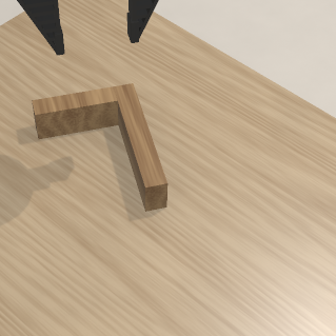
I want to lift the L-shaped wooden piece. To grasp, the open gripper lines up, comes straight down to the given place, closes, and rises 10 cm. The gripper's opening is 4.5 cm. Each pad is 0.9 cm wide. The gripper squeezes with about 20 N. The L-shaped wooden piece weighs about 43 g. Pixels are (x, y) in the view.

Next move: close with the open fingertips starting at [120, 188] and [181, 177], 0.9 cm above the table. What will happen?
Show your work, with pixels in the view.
Way in: clear.
The fingers overlap it by 1.8 cm from their tips.
Width at the pads: 1.5 cm
Once gripped, the pads press on it head-on.
Weight: about 43 g
Center of mass: [114, 132], 5.4 cm horizontally from the middle of where it's gripped
The pads can hold that.
Answer: It's held firmly, and lifts cleanly.
